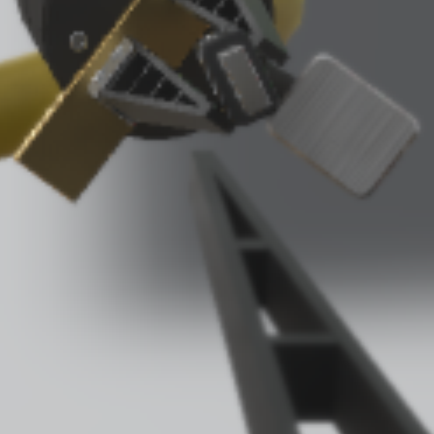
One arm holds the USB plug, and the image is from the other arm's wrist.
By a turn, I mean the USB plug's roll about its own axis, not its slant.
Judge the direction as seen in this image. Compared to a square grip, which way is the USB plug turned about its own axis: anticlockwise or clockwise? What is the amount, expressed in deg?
28 deg clockwise
